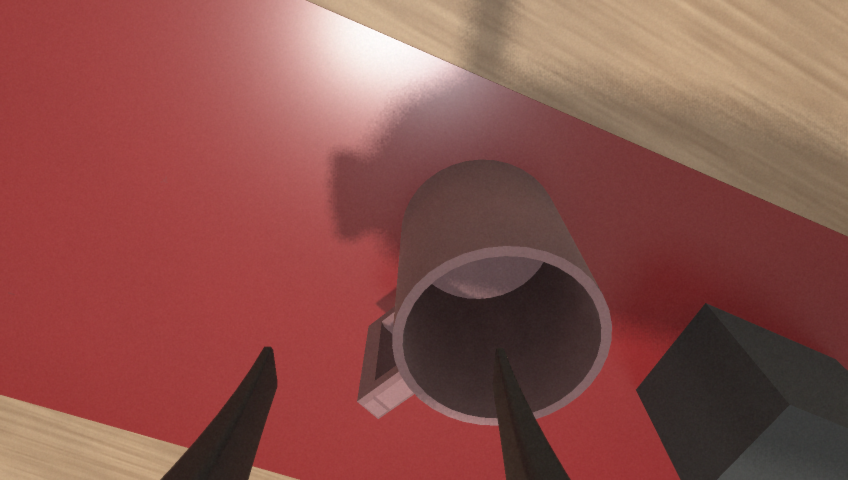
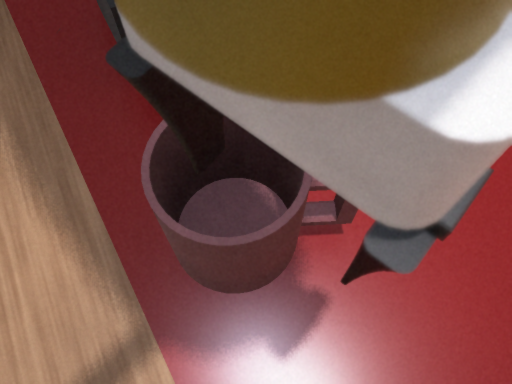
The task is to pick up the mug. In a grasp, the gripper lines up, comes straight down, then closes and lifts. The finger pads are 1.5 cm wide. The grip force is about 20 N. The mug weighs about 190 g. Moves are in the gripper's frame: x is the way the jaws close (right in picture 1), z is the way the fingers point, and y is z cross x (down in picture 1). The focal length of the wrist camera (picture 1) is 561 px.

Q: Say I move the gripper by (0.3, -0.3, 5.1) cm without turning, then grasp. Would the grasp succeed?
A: Yes

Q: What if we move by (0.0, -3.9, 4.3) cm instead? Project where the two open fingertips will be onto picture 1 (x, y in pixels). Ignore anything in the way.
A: (294, 179) and (486, 181)

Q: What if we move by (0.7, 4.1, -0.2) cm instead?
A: (311, 474) and (509, 475)

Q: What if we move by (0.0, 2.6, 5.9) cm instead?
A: (318, 322) and (472, 323)

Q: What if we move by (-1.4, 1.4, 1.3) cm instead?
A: (244, 374) and (441, 376)
